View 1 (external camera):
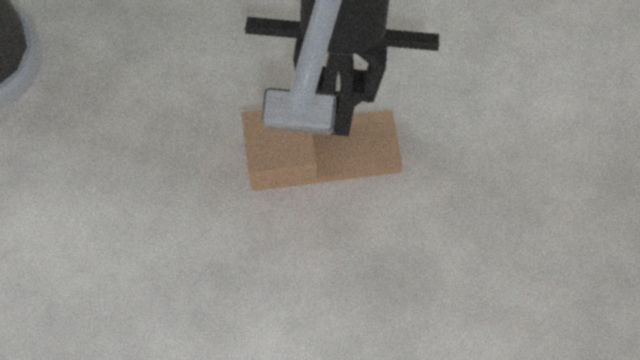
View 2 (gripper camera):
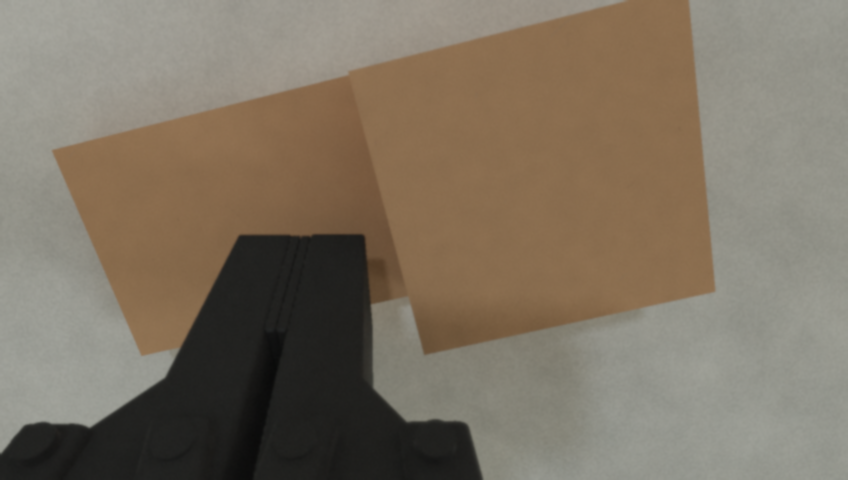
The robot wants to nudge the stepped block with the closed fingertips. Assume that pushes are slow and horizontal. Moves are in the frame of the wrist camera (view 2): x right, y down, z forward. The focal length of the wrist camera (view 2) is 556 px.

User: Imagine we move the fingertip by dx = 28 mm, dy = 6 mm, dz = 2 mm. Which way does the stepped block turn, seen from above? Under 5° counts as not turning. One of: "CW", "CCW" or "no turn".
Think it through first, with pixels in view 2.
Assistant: The push goes from [310, 285] to [464, 315].
In view 2, it goes mostly right.
The center of mass is at [434, 182]. Projected to the push's height, it's at [436, 195].
The push's line passes below the center of mass.
Pushing right, below the center of mass, turns it counterclockwise.
Answer: CCW

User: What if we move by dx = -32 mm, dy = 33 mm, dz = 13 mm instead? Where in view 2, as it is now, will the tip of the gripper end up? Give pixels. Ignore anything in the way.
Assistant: [168, 443]

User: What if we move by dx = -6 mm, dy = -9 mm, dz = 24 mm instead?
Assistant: [303, 237]
